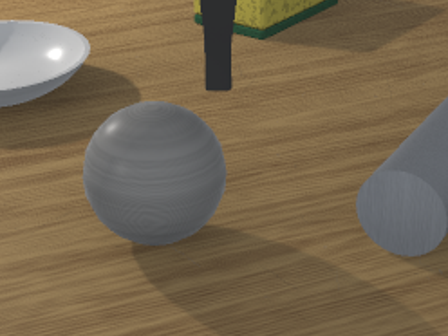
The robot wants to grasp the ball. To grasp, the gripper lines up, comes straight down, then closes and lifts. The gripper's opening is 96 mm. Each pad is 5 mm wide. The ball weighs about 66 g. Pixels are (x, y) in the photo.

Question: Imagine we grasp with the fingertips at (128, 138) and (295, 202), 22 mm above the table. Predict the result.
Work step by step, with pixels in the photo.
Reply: Way in: clear.
The fingers overlap it by 23 mm from their tips.
They only catch its edge, so the first finger pushes it aside.
Answer: A finger catches its edge, and pushes it aside.
